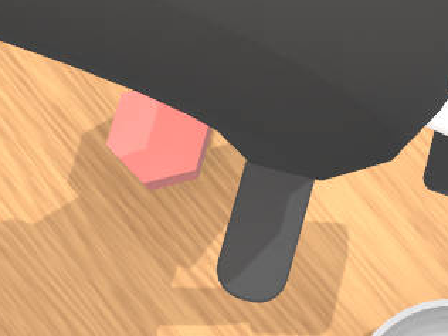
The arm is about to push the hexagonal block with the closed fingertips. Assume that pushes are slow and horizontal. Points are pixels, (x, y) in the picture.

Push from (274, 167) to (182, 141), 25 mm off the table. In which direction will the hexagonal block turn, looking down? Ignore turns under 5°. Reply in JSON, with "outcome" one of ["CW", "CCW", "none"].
{"outcome": "none"}
